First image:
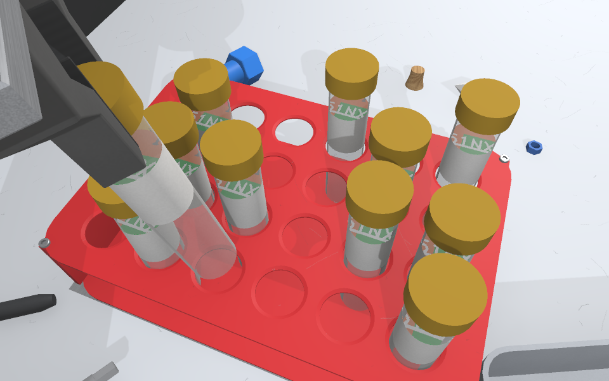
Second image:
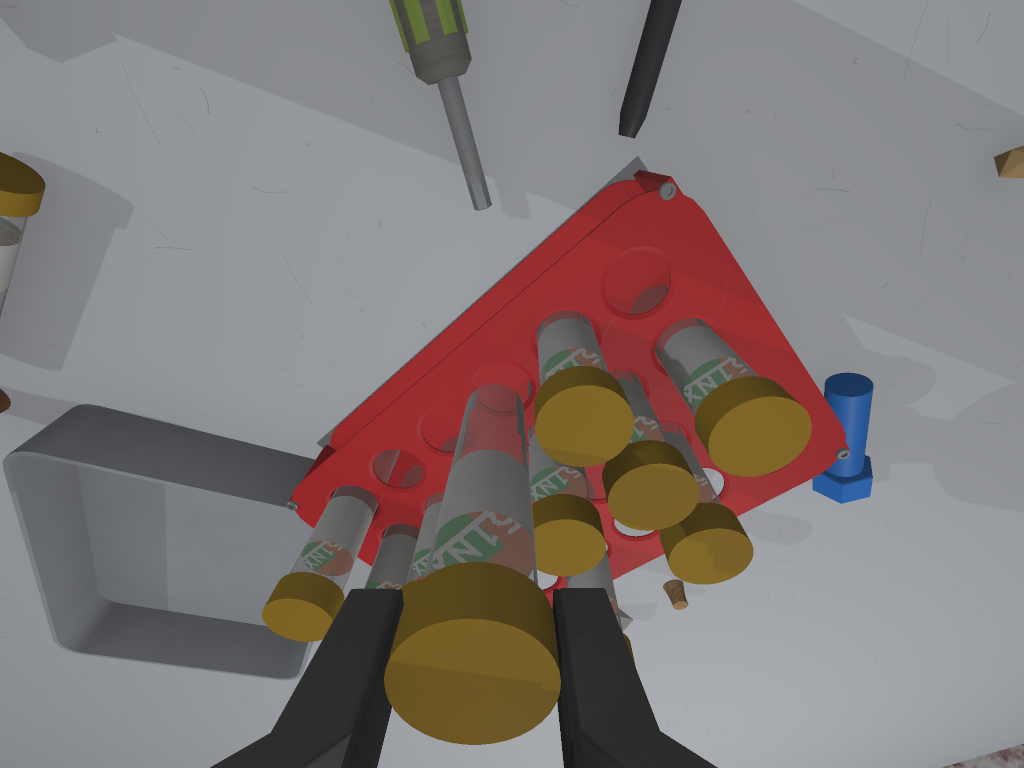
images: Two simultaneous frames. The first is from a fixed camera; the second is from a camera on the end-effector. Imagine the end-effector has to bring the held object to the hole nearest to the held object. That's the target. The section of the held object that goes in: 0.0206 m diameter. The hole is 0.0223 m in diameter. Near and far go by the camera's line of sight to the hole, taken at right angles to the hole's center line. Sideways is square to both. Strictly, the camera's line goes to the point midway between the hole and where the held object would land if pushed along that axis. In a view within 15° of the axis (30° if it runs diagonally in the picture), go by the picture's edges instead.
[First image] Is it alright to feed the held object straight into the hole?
No. Swing the held object's rear end 10° right, pivoting on its leading end. Move the held object 2.1 mm away from the camera. Then slide it straight in.
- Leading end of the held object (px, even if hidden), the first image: (214, 257)
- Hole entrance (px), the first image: (218, 268)
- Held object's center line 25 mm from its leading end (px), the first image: (192, 231)
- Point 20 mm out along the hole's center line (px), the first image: (210, 248)
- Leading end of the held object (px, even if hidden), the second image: (495, 409)
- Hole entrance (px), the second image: (502, 389)
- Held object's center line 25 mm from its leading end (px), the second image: (492, 441)
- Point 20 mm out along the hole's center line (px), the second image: (500, 417)
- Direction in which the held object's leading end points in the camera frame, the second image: [-0.01, -0.33, 0.94]
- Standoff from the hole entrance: 14.5 mm
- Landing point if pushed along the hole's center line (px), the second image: (497, 389)
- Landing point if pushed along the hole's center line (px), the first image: (220, 272)

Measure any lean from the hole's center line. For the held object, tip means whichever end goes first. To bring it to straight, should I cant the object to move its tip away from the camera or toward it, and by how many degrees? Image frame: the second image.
Tip toward the camera, 10°

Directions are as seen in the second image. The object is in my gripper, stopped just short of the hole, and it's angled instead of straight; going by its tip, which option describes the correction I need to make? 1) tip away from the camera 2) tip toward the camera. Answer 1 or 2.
2
